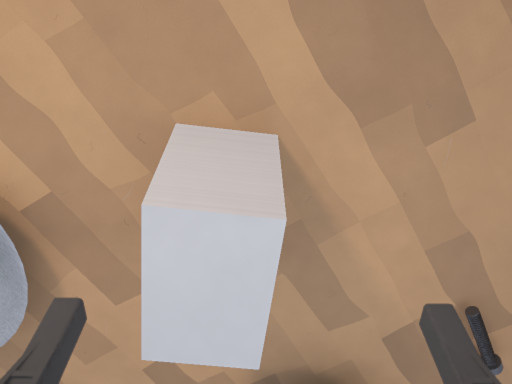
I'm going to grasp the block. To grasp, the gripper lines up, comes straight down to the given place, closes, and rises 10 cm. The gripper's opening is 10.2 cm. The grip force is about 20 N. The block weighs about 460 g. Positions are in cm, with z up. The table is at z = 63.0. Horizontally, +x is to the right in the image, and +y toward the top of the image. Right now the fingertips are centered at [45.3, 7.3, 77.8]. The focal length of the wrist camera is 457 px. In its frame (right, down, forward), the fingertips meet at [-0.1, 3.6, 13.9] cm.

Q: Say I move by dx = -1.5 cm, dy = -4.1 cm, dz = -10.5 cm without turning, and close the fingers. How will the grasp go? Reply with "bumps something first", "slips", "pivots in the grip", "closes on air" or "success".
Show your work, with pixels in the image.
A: Open fingertips: [133, 227] and [320, 230]
Their height above the table: 4.4 cm
Way in: clear.
The fingers overlap it by 4.8 cm from their tips.
Width at the pads: 6.0 cm
Once gripped, the pads press on it about 5° from head-on.
Weight: about 460 g
Center of mass: [214, 238], 0.5 cm horizontally from the middle of where it's gripped
The pads can hold that.
Answer: success
